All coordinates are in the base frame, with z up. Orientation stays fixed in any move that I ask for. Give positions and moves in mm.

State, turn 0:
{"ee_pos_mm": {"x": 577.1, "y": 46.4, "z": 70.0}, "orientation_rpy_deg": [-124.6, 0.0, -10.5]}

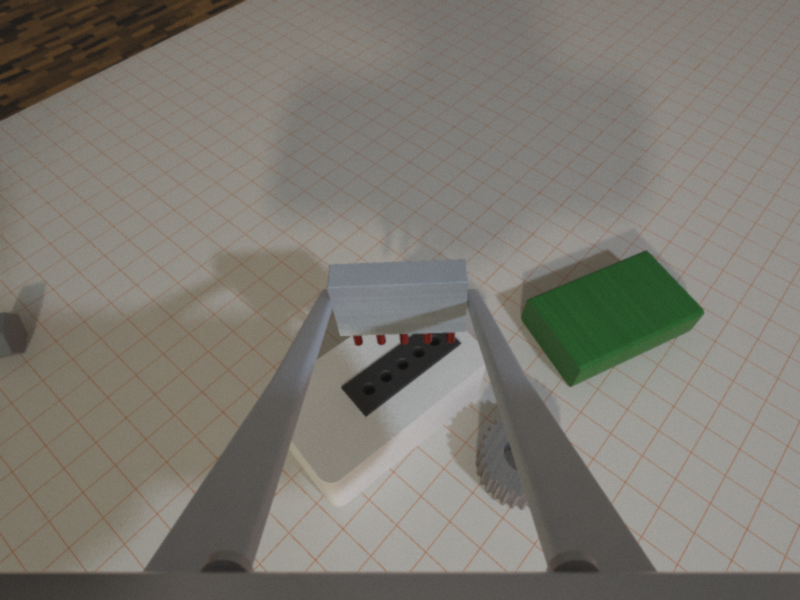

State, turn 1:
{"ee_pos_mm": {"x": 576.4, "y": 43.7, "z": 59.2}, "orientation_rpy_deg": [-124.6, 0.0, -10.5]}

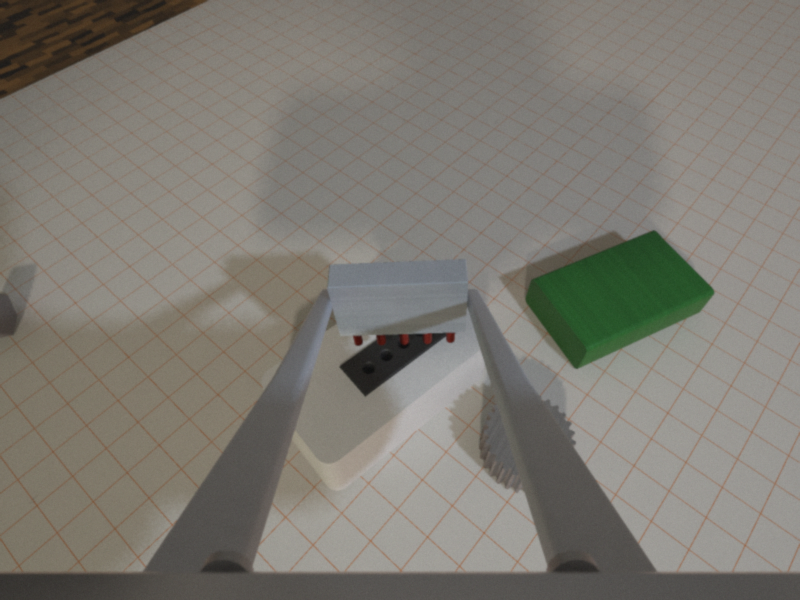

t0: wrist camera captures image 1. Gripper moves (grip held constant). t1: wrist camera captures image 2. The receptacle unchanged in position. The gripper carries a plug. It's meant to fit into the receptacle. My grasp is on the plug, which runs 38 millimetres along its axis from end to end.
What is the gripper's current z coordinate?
59.2
